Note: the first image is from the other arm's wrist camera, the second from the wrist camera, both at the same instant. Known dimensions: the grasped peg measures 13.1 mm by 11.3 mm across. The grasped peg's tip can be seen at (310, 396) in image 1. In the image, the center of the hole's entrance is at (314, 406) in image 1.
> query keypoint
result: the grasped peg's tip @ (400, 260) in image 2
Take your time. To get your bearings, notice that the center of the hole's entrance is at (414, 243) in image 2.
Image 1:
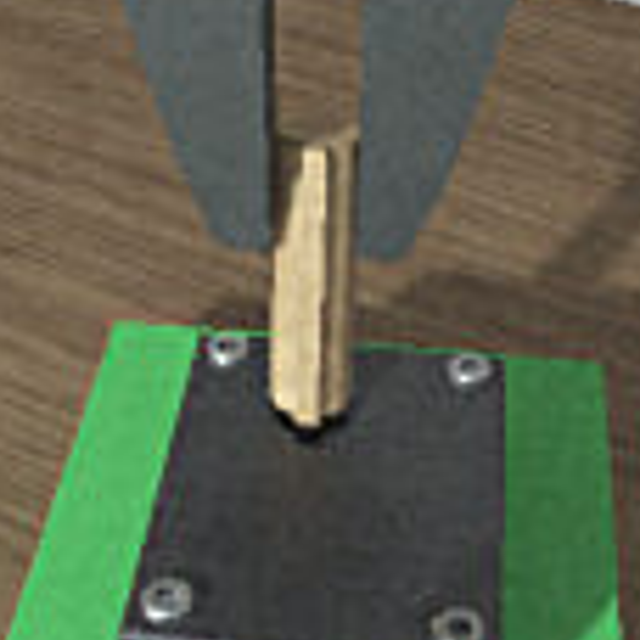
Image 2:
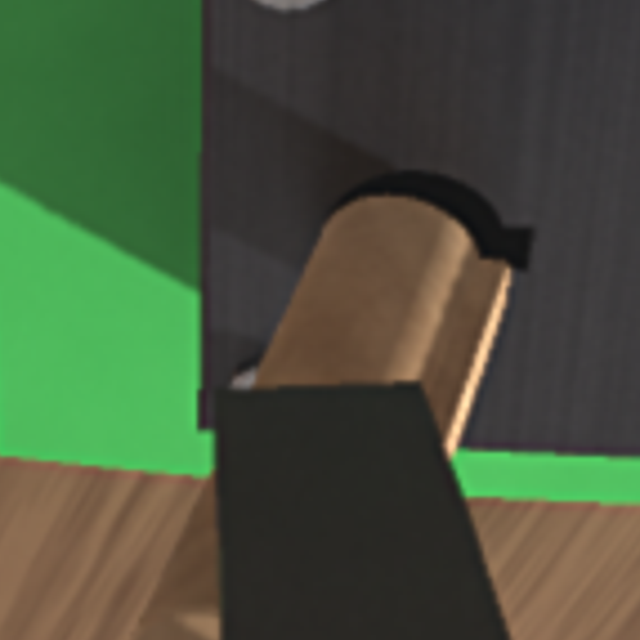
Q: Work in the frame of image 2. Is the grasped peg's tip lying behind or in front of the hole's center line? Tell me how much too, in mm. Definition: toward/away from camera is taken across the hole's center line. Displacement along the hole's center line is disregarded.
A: behind, 0.7 mm
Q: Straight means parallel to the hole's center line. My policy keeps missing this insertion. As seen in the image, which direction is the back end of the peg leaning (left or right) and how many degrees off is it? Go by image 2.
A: Left, 11 degrees
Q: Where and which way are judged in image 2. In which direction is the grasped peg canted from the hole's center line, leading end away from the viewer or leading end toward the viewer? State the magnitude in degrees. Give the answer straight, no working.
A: toward, 1 degree
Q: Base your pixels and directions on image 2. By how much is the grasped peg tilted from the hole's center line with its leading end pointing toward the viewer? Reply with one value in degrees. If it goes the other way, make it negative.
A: 1
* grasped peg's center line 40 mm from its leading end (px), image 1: (318, 136)
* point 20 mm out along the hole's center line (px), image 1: (317, 298)
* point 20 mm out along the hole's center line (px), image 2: (400, 432)
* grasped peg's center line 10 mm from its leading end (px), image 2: (364, 348)
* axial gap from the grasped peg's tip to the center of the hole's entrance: 1.1 mm
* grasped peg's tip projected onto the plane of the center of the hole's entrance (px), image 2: (401, 250)
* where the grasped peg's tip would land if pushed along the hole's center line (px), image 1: (310, 401)
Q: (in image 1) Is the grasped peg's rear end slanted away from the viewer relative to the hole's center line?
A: yes
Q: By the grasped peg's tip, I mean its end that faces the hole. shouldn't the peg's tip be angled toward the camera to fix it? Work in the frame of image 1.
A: no
